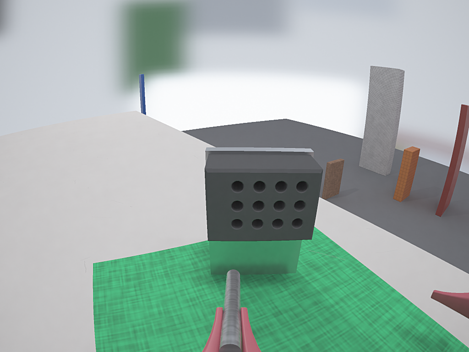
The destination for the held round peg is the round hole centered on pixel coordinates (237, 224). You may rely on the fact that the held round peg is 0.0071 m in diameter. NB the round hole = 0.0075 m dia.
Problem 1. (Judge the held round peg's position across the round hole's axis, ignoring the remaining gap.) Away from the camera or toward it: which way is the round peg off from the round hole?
away
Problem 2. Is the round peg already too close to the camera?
No
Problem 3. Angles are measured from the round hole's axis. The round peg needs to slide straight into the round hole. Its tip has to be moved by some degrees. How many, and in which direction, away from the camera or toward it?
20 degrees, toward the camera.
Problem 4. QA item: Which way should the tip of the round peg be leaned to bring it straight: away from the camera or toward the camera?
The tip should be leaned 20° toward the camera.
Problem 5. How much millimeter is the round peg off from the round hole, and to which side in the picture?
2.6 mm to the left
